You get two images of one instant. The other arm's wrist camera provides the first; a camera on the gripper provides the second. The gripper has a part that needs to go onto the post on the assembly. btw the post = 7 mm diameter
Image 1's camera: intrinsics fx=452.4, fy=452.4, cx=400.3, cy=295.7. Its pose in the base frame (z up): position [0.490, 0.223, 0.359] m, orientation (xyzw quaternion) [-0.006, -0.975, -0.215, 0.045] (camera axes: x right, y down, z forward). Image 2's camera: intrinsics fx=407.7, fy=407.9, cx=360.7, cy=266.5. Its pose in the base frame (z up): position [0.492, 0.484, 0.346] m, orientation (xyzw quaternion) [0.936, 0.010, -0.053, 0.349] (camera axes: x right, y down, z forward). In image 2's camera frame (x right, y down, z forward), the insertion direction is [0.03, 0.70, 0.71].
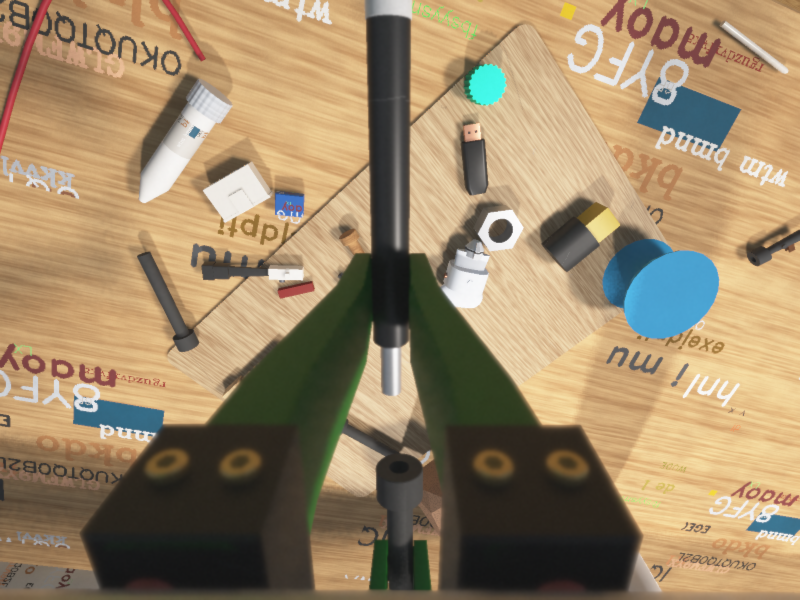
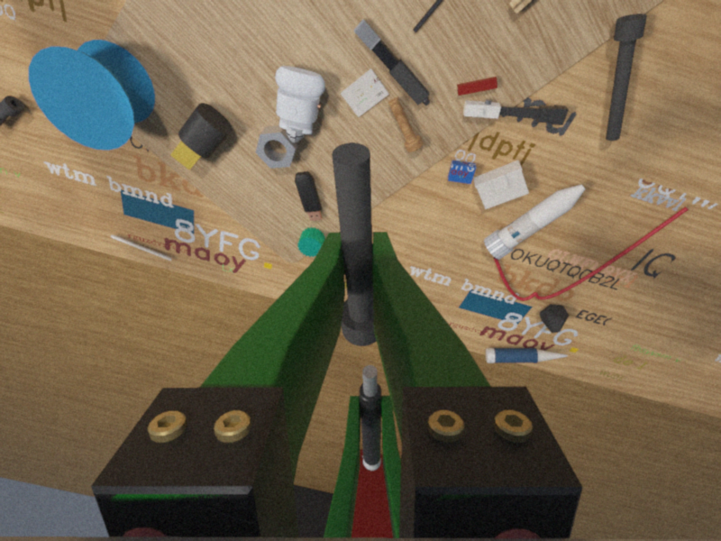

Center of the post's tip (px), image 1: (391, 390)
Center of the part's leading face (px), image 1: (399, 467)
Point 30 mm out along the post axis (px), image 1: (392, 461)
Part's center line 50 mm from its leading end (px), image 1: (400, 574)
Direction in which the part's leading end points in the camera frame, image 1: [-0.01, -0.96, -0.27]
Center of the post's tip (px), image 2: (369, 371)
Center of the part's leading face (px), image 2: (362, 328)
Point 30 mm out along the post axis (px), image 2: (369, 335)
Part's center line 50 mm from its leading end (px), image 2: (357, 248)
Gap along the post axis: 33.6 mm
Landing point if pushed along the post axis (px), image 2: (364, 369)
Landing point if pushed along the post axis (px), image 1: (399, 388)
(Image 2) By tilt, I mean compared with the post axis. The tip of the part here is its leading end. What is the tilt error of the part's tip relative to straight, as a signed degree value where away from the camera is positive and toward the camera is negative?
+5°
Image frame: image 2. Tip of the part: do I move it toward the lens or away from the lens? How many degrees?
Toward the lens, 5°
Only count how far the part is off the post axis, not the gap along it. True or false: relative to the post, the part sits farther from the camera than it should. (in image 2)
True
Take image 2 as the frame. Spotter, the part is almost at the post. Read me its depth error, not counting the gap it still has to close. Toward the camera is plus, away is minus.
-1.3 mm
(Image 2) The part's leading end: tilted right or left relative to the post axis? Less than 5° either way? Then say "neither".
neither
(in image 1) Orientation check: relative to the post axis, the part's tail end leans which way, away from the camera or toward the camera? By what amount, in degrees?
Toward, 5°
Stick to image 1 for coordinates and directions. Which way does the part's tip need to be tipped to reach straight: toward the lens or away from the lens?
Toward the lens, by 5°.
